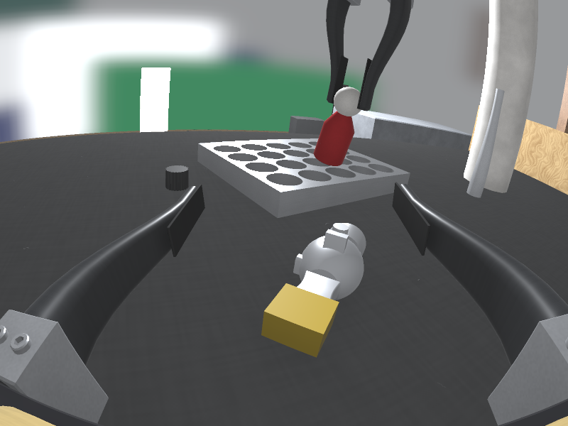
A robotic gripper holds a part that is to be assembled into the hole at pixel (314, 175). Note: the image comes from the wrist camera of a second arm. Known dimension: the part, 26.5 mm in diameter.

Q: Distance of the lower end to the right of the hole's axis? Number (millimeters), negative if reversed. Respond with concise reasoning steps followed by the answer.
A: Lower end at [328, 158], hole at [314, 175]
Gap along the axis ≈ 11.0 mm
Pushed straight in, it lands at [326, 170]
Its miss has a component of 10.1 px right
Scale that way ≈ 1.19 px/mm
Offset = 10.1 / 1.19 = 8.5 mm
So: 8.5
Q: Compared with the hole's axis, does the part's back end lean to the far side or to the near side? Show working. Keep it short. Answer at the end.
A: If it were straight, the part would be seen about 77° from end-on
It's seen about 64° from end-on
Its back end leans 77 - 64 = 13° to the near side, so its lower end points to the far side
So: Near side
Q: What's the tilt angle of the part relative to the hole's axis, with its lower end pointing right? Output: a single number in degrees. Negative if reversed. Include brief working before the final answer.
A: Lower end at [328, 158]
50 mm back along its center line: [347, 105]
If it were straight, that would be at [337, 100]
The difference has a component of 9.9 px right
At about 1.24 px/mm, that's 9.9 / 1.24 = 8.0 mm
Its back end leans asin(8.0 / 50) = 9° that way, so its lower end points left
So: -9
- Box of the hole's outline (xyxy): [298, 170, 331, 181]
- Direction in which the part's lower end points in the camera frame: [-0.24, 0.75, 0.62]
